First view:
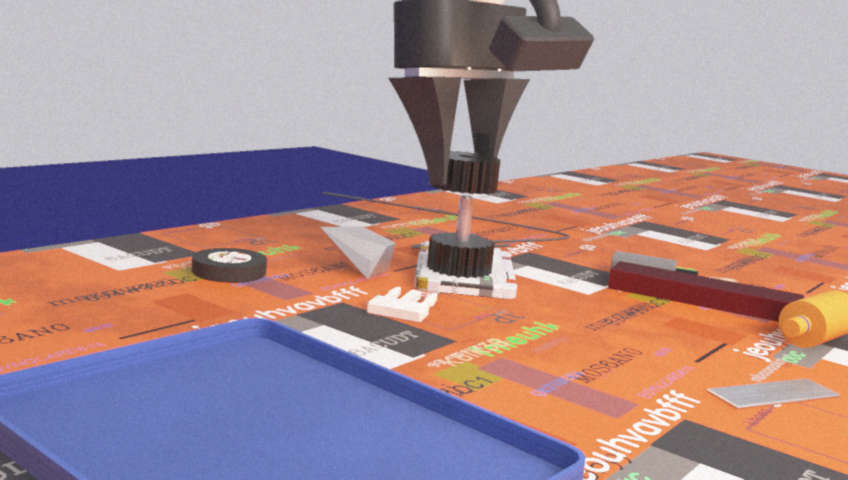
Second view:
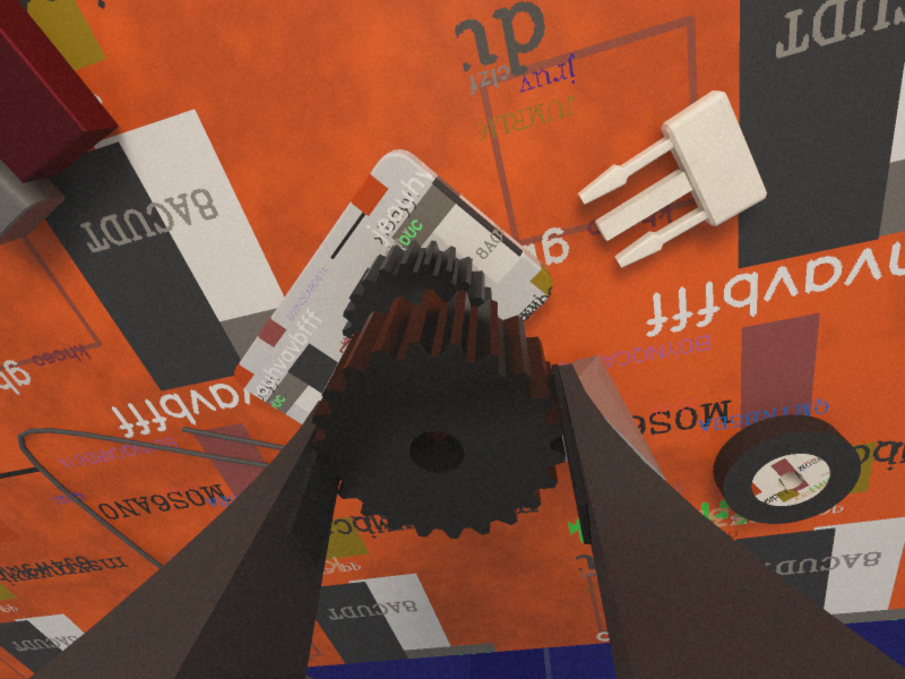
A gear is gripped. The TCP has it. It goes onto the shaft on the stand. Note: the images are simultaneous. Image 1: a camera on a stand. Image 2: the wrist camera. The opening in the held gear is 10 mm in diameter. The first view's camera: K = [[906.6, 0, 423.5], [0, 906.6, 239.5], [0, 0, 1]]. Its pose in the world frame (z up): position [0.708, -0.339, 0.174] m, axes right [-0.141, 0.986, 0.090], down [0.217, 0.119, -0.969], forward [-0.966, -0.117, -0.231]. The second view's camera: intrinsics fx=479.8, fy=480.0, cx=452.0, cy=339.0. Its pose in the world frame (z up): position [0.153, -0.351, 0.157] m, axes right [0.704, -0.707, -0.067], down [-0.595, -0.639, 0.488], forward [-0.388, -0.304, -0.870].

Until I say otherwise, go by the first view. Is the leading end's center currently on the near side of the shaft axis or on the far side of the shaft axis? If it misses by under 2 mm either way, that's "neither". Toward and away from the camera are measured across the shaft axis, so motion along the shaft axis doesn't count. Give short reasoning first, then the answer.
The first view: leading end at [463, 187], shaft at [466, 195]
The second view: leading end at [446, 386], shaft at [400, 397]
Let g be the gap along the axis, d the offset away from the first view's camera, and s the offset to the right in the first view
s ≈ -3.0 mm
In the first view it looks 4.9 mm out along the axis: 0.98 g + 0.18 d = 4.9
In the second view it looks -5.0 mm out along the axis: 0.61 g + 0.72 d - 0.34 s = -5.0
Solving: g = 7.7 mm, d = -14.9 mm
So: near side
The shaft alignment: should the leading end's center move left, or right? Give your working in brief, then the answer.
Leading end at [463, 187], shaft at [466, 195]
Gap along the axis ≈ 7.7 mm
Pushed straight on, it lands at [461, 198]
Its miss has a component of 4.4 px left
Scale that way ≈ 1.46 px/mm
Offset = 4.4 / 1.46 = 3.0 mm
So: right
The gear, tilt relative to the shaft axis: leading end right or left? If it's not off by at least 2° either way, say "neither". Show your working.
Leading end at [463, 187]
20 mm back along its center line: [466, 158]
If it were straight, that would be at [466, 158]
The difference has a component of 0.1 px right
At about 1.49 px/mm, that's 0.1 / 1.49 = 0.1 mm
Its back end leans asin(0.1 / 20) = 0° that way
So: neither
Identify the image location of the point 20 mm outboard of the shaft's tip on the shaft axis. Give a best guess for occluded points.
[469, 166]
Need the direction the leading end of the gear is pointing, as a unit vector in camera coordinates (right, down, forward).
[-0.09, 0.97, 0.23]
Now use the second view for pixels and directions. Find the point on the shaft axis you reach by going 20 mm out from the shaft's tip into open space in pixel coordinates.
[385, 454]
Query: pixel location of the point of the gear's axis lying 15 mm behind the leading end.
[440, 430]
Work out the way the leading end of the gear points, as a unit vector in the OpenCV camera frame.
[0.07, -0.48, 0.87]
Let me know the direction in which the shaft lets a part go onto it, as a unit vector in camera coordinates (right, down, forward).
[0.07, -0.49, 0.87]
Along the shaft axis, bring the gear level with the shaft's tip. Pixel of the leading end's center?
[448, 367]
